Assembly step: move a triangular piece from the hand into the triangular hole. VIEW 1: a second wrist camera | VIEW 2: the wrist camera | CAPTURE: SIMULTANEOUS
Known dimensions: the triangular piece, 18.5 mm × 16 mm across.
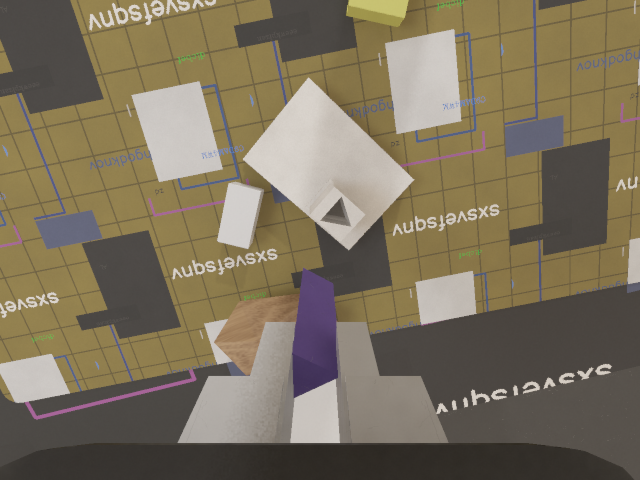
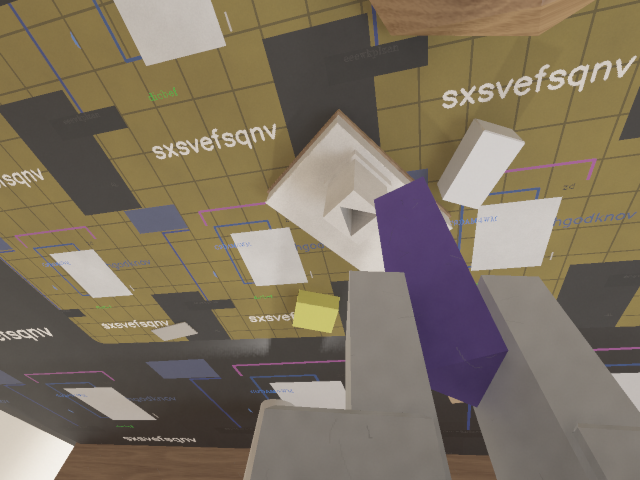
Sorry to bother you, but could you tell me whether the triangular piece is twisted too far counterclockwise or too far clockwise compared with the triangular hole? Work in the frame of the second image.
Counterclockwise
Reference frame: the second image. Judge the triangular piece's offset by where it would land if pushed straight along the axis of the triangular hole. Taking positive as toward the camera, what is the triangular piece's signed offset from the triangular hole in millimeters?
+29.7 mm
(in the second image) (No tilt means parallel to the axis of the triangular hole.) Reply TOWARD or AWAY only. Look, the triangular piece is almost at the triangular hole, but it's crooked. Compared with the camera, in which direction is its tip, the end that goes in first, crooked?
AWAY
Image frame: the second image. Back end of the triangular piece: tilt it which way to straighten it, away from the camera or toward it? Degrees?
Away from the camera, 4°
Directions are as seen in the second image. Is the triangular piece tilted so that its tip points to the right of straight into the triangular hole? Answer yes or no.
no
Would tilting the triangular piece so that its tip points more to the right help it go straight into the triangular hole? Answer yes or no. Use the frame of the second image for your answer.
yes
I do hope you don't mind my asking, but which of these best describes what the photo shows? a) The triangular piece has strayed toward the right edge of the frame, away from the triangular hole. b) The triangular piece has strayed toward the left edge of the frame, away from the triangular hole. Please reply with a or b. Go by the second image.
a
